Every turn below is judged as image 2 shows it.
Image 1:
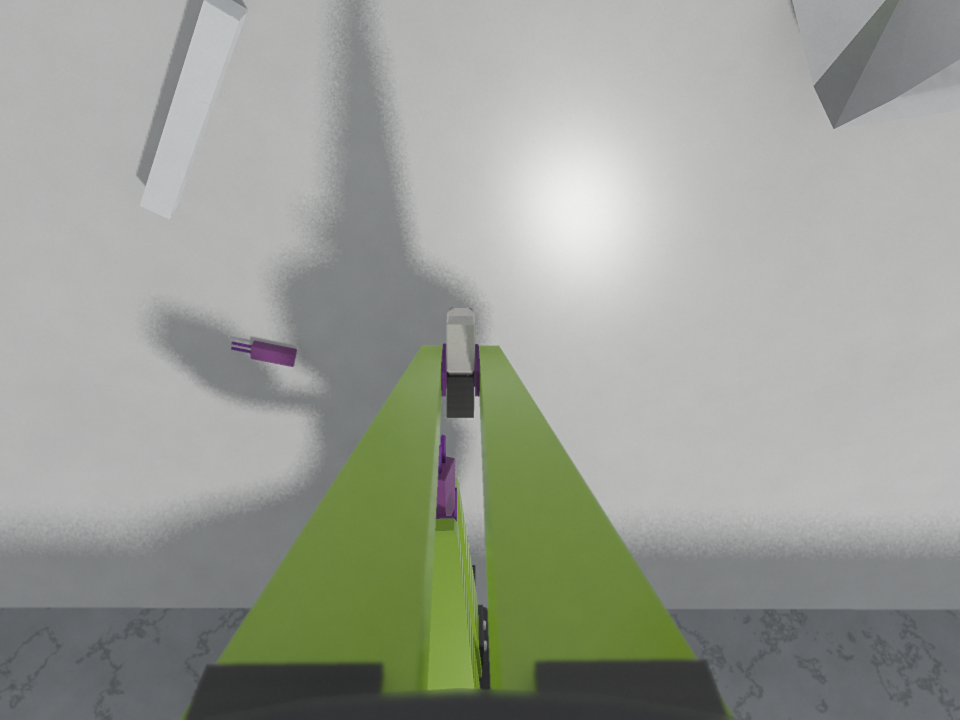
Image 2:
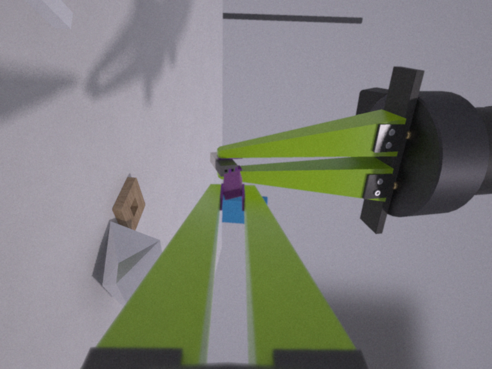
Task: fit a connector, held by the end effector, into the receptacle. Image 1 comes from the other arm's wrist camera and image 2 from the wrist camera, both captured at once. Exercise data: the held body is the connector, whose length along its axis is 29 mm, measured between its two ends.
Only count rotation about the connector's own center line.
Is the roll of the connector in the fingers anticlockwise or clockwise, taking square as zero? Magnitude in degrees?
anticlockwise, 17°
